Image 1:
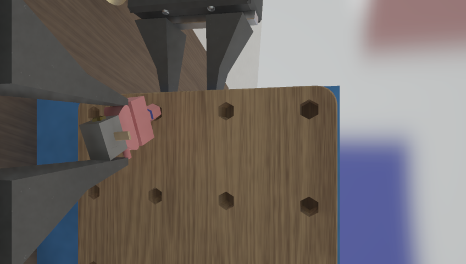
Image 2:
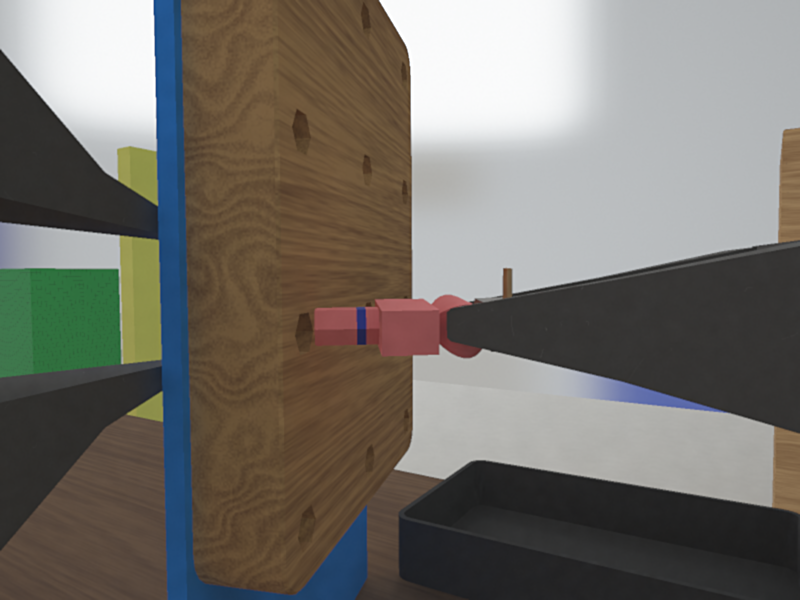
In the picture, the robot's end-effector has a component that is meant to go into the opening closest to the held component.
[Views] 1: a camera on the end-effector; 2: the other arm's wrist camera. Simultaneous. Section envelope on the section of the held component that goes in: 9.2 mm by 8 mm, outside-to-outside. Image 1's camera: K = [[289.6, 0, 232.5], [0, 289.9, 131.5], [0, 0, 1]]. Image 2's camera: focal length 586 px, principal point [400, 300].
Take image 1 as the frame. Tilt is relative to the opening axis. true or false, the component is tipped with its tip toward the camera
false

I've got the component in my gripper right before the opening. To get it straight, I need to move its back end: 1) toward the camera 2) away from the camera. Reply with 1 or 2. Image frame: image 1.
2

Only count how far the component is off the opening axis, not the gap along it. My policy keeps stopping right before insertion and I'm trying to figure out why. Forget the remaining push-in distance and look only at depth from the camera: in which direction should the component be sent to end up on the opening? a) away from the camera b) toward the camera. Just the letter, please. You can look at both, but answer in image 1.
a

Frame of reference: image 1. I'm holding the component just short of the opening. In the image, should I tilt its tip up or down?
Down

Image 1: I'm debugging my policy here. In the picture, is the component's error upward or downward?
Upward

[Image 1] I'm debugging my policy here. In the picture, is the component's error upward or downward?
Upward

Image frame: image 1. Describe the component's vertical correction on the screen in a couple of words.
Move it down
